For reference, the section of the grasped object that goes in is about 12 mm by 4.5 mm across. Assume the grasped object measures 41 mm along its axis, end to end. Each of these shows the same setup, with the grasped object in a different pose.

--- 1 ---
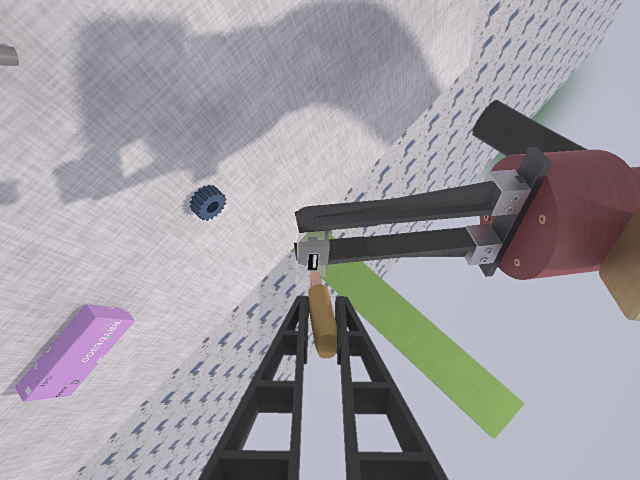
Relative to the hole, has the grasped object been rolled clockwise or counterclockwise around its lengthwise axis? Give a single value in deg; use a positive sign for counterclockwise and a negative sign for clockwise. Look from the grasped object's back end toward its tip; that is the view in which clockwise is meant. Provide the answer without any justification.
3
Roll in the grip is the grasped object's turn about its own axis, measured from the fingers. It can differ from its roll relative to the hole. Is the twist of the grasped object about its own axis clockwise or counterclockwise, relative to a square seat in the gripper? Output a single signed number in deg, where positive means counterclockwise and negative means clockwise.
1
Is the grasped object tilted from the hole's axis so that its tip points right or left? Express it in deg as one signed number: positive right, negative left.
-5
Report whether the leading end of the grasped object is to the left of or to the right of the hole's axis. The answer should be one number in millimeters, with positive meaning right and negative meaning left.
0
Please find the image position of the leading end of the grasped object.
(314, 281)
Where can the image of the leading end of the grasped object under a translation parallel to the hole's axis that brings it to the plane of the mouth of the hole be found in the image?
(313, 256)

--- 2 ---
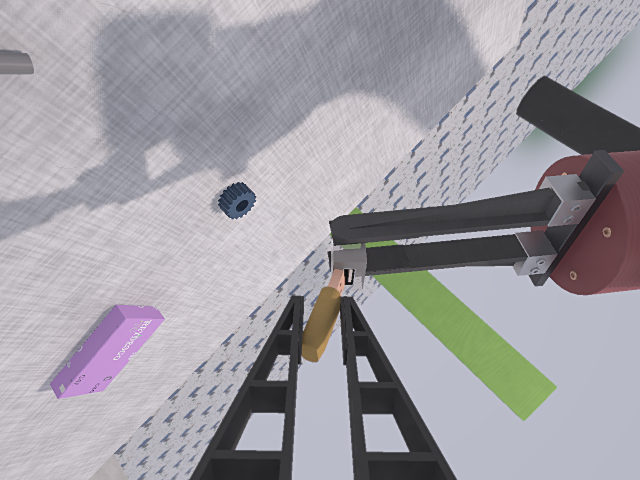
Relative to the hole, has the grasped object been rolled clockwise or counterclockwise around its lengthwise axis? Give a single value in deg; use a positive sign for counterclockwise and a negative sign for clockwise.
5
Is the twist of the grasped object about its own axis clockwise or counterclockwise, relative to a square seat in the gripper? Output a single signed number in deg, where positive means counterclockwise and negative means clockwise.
5
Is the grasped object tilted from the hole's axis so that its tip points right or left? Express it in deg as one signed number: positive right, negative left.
19
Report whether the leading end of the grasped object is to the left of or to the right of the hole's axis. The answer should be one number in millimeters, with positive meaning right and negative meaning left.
-4
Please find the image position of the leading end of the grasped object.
(339, 277)
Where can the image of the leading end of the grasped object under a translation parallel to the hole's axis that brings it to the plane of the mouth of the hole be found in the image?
(339, 275)

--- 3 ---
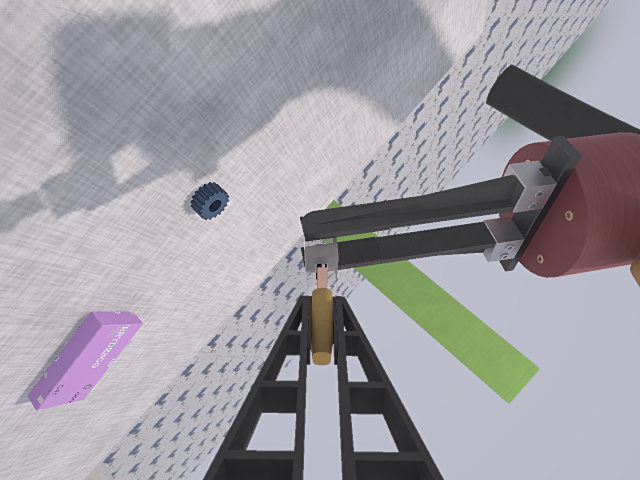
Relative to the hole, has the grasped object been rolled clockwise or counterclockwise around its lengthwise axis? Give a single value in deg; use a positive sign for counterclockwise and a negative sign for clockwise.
0
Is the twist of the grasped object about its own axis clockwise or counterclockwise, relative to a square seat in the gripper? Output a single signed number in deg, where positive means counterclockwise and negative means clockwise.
0
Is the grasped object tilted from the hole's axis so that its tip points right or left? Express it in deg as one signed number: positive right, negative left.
4
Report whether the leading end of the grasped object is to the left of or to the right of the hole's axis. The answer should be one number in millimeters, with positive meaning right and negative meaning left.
0
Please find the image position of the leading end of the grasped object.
(322, 274)
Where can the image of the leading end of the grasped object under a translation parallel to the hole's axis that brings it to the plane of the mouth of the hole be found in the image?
(321, 268)

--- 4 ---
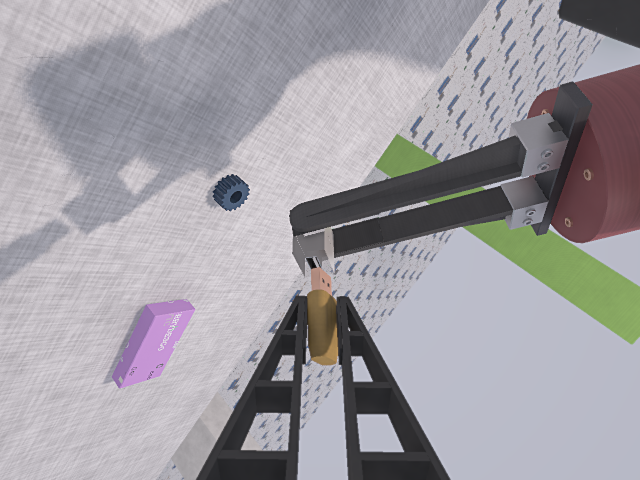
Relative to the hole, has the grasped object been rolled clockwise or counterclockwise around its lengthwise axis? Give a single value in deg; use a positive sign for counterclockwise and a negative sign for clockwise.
15
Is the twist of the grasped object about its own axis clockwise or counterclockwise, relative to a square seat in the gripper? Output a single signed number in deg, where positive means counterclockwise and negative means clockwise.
29
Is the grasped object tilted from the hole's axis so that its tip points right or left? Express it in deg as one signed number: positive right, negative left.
-1
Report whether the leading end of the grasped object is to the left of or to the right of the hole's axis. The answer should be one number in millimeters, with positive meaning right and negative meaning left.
3
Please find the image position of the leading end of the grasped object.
(321, 273)
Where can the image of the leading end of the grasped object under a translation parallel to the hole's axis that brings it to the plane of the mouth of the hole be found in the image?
(321, 261)

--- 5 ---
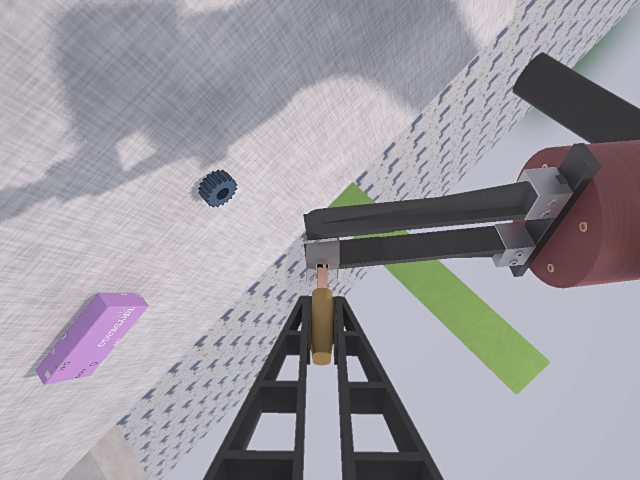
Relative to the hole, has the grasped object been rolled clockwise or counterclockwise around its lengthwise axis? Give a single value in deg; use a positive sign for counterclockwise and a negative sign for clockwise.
0
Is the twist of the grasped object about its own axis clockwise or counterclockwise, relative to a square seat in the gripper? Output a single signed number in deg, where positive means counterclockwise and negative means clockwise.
0
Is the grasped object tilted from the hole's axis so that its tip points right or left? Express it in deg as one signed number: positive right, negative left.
0
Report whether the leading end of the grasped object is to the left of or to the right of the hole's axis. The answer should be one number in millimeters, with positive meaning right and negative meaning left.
0
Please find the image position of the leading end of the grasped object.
(322, 274)
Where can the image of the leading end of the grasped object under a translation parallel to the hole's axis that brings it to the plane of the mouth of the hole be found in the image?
(322, 271)

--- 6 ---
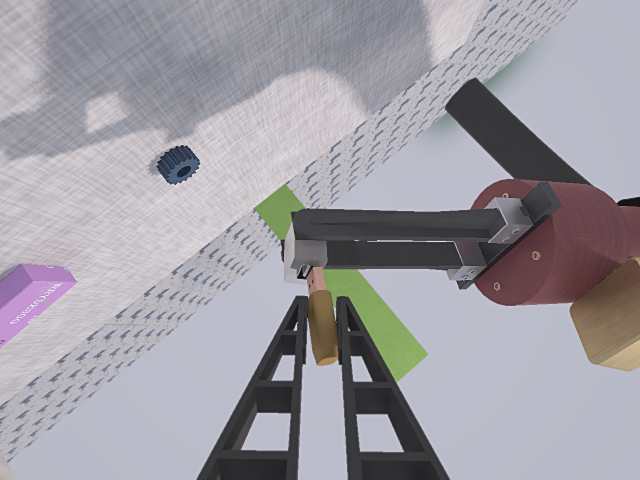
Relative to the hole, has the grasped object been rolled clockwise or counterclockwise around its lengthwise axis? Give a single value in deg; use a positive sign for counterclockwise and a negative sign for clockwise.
0
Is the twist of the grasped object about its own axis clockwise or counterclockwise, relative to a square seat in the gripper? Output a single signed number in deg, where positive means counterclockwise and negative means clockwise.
-15
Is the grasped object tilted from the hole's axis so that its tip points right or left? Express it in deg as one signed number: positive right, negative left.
-6
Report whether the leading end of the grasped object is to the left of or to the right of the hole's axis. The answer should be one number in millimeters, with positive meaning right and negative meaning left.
4
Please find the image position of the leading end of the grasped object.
(314, 272)
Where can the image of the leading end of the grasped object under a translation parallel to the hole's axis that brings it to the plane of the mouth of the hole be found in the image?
(314, 270)

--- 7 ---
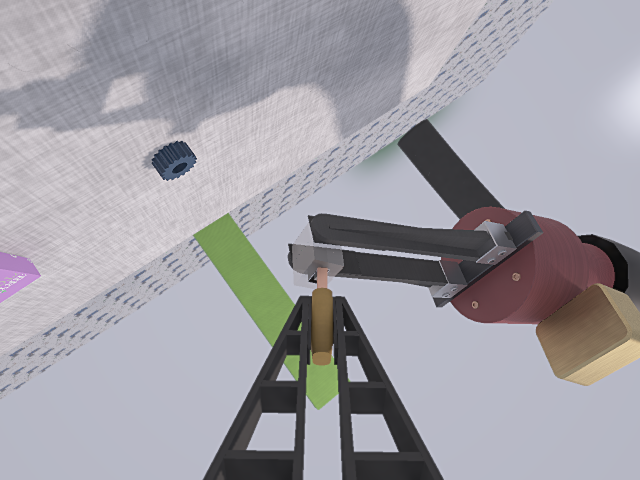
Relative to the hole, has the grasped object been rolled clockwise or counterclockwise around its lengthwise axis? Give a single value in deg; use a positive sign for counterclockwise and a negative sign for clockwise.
26
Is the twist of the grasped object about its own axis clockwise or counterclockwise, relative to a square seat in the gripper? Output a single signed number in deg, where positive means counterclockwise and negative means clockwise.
0
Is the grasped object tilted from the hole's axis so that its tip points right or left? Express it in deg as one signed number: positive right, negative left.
5
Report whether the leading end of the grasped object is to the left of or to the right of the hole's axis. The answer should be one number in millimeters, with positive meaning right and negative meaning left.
2
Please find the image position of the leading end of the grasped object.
(322, 274)
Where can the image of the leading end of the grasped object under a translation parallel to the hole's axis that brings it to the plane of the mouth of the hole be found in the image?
(322, 273)

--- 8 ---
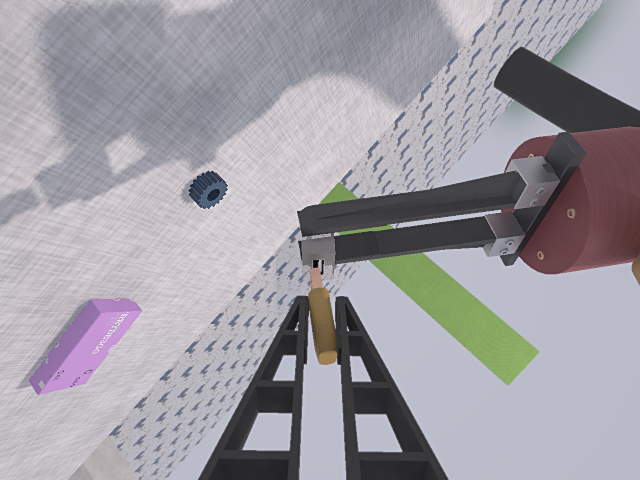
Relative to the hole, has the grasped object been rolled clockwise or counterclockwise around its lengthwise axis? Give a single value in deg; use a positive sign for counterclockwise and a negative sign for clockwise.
0
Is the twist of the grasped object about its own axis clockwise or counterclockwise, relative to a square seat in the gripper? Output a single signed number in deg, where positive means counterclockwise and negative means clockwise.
0
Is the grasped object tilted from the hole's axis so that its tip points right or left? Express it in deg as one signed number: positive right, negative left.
-6
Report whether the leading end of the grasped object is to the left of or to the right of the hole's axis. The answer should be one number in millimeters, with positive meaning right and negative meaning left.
-2
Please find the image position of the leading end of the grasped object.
(314, 274)
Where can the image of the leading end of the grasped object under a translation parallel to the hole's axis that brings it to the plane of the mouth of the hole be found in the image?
(314, 267)
